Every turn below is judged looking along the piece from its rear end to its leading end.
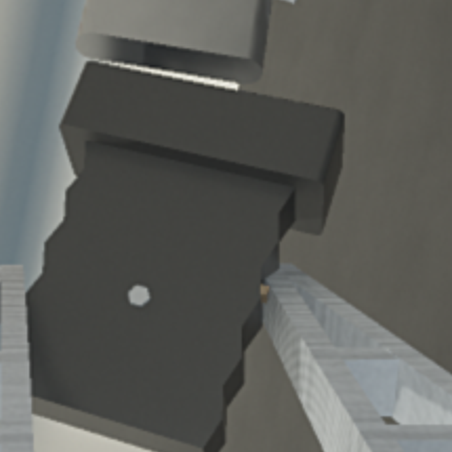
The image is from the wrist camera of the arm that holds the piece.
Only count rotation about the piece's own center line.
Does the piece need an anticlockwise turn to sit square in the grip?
No
